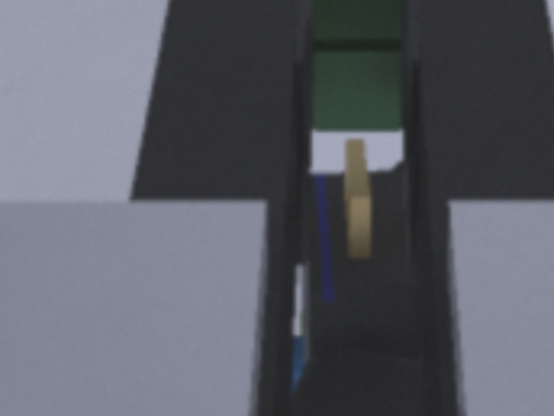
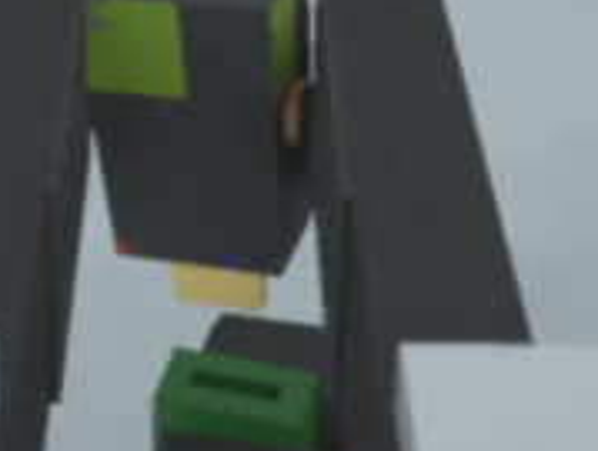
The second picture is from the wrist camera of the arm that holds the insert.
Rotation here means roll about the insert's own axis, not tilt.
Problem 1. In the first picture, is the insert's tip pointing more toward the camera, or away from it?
Toward

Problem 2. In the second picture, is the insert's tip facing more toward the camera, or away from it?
Away

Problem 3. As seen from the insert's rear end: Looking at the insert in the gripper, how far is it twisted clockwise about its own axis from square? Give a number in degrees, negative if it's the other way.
19

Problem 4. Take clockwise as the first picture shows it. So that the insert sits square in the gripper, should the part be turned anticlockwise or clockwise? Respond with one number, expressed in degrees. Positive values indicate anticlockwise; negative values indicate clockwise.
-19
